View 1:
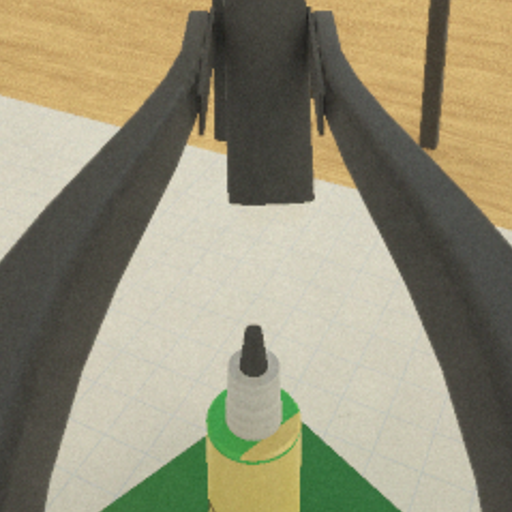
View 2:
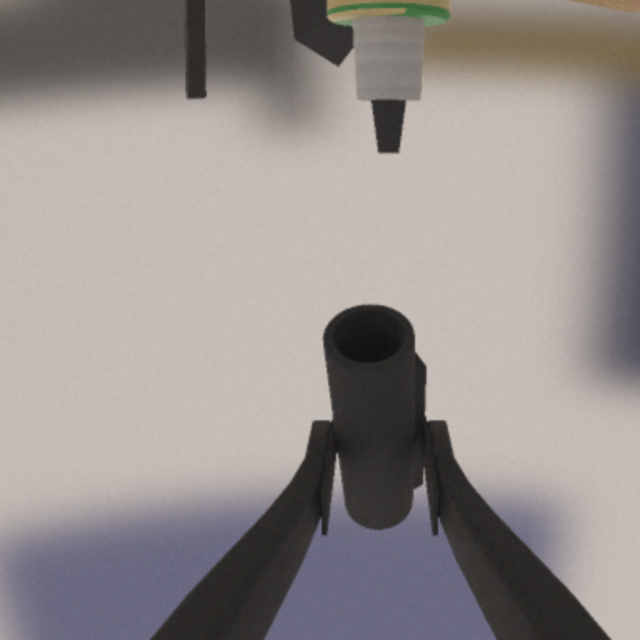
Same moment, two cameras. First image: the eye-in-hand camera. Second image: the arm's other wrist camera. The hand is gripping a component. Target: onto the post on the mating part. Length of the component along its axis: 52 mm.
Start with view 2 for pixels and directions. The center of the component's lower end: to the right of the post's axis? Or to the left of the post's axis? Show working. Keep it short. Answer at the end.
Leading end at (368, 335), post at (388, 153)
Gap along the axis ≈ 28.8 mm
Pushed straight on, it lands at (368, 153)
Its miss has a component of 20.4 px to the left
Scale that way ≈ 6.58 px/mm
Offset = 20.4 / 6.58 = 3.1 mm
Final answer: Left
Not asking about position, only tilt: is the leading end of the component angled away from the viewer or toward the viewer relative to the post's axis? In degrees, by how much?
31 deg toward
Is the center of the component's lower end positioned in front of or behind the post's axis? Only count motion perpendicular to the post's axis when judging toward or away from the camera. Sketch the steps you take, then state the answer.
View 2: leading end at (368, 335), post at (388, 153)
View 1: leading end at (271, 202), post at (253, 330)
Let g be the gap along the axis, d the offset away from view 2's camera, and s the offset to the right in view 2
s ≈ -3.1 mm
In view 2 it looks 28.9 mm out along the axis: 1.0 g - 0.04 d = 28.9
In view 1 it looks 20.1 mm out along the axis: 0.74 g + 0.68 d + 0.01 s = 20.1
Solving: g = 28.8 mm, d = -1.8 mm
Final answer: In front
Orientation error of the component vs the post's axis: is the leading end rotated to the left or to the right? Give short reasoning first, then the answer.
Leading end at (368, 335)
50 mm back along its center line: (378, 494)
If it were straight, that would be at (370, 593)
The difference has a component of 7.9 px to the right
At about 4.99 px/mm, that's 7.9 / 4.99 = 1.6 mm
Its tail end leans asin(1.6 / 50) = 2° that way, so its leading end points to the left
Final answer: Left
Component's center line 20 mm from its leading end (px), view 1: (267, 84)
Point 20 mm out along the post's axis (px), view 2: (388, 279)
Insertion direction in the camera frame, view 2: [0.00, -0.93, -0.36]
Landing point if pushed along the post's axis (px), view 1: (270, 337)
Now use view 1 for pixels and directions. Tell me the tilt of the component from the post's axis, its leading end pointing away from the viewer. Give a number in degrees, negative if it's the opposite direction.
-31
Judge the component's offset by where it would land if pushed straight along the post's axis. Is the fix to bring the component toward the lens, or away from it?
Away from the lens, 1.6 mm.
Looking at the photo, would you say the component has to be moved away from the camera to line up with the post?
Yes
